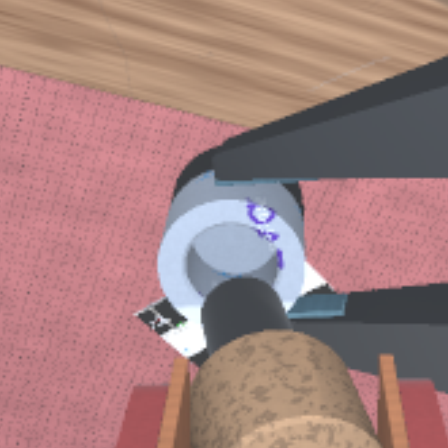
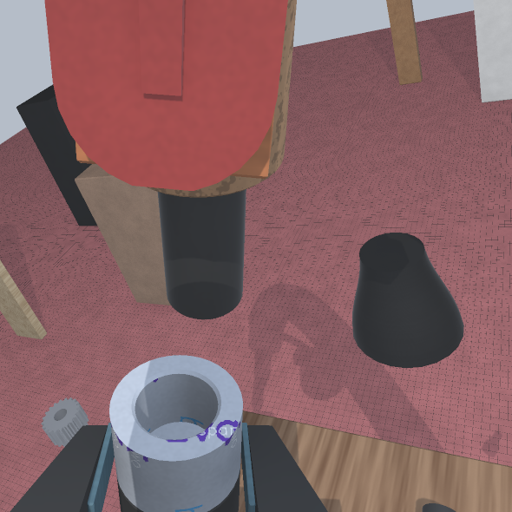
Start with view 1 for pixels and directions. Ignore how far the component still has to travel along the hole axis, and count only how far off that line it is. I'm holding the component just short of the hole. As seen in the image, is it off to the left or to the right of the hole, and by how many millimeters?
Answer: To the right, 1.7 mm
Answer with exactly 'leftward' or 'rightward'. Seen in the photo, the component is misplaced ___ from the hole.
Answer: rightward
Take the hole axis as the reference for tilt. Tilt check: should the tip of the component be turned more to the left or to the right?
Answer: right
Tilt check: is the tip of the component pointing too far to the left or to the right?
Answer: left
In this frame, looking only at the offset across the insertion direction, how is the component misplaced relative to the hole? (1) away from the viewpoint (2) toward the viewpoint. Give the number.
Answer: 2
